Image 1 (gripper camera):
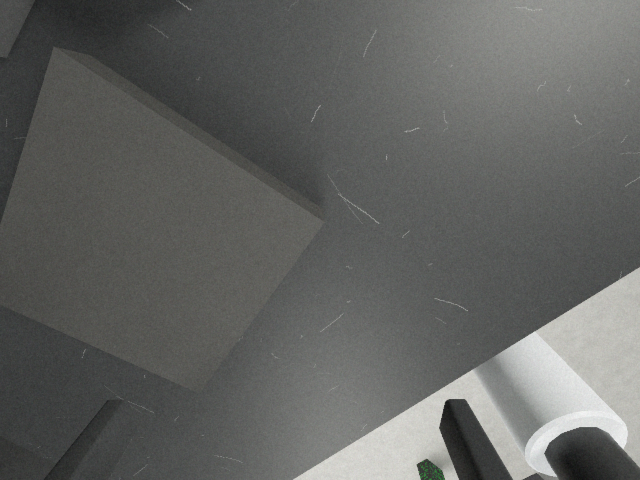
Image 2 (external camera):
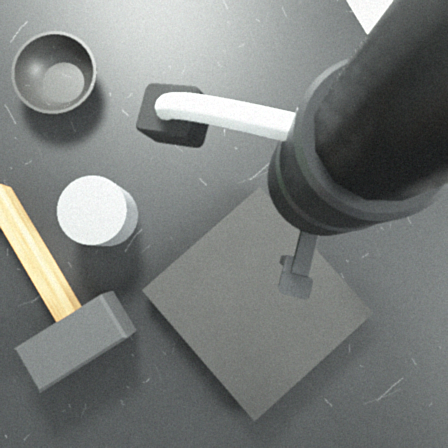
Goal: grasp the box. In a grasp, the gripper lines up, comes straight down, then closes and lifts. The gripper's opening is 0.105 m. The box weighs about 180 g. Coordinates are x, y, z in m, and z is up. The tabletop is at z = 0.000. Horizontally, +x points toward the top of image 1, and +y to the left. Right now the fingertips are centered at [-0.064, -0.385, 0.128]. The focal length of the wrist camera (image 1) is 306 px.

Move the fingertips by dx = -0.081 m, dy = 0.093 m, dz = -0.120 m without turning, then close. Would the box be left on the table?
Yes.

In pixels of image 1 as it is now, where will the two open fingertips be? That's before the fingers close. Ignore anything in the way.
[124, 349] and [255, 349]
